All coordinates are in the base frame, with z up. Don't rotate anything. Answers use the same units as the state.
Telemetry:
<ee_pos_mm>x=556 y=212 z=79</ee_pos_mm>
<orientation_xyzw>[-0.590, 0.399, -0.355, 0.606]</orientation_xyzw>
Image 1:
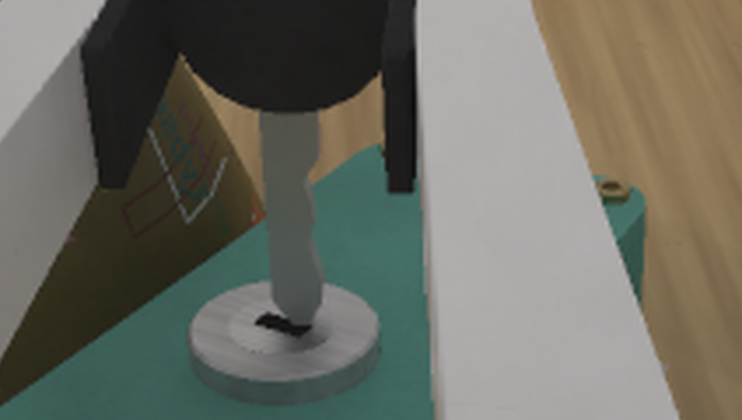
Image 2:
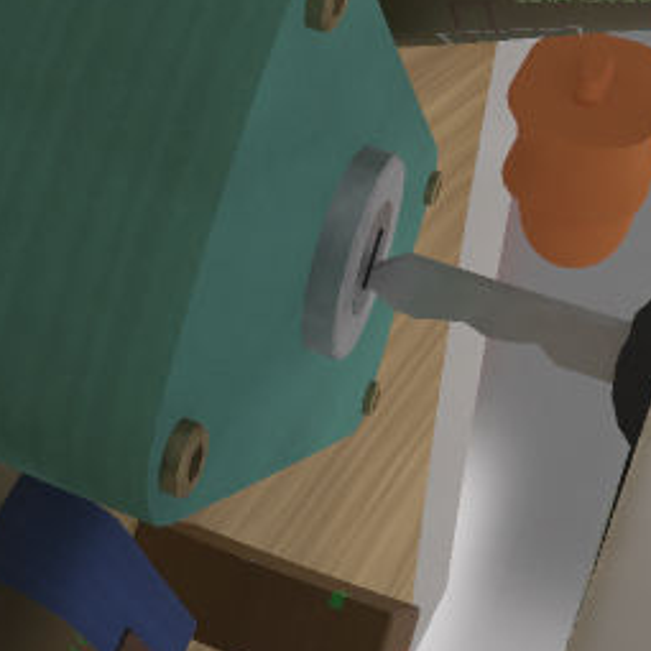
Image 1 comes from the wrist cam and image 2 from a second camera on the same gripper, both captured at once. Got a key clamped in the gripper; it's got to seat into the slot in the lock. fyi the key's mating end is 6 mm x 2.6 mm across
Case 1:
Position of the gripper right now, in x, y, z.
x=556 y=212 z=79
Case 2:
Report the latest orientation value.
[-0.590, 0.399, -0.355, 0.606]
